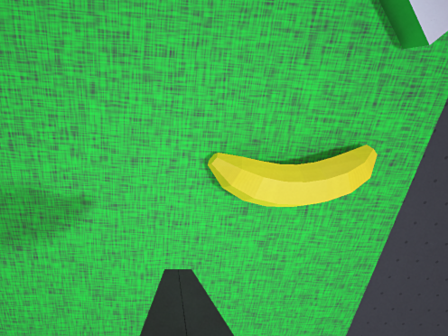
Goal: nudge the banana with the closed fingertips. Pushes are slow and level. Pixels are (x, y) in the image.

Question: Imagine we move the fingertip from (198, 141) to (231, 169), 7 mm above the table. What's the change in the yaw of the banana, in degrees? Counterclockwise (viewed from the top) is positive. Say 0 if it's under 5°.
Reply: 13
